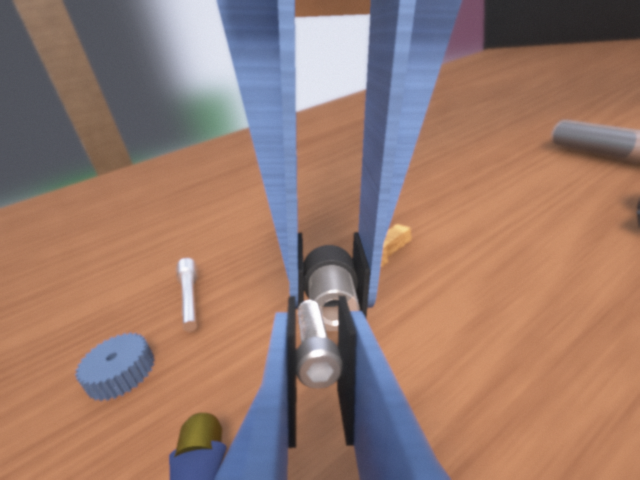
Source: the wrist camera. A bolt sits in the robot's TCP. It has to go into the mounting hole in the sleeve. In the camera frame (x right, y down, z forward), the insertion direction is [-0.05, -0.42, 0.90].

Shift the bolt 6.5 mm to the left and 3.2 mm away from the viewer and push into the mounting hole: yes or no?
No. That move goes the wrong way. Tilt the bolt's back end 4° to the left and 4° away from the viewer, pivoting on its tip. Shift the bolt 6.5 mm to the right and 3.2 mm away from the viewer. Then slide it straight in.
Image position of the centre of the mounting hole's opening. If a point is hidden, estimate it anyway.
(334, 312)
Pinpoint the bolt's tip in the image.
(309, 310)
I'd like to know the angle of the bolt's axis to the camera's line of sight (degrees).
32°
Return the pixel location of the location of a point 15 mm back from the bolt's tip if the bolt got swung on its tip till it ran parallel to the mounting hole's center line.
(311, 350)
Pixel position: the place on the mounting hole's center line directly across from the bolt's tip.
(335, 317)
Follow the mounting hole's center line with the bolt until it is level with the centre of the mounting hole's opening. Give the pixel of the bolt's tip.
(309, 304)
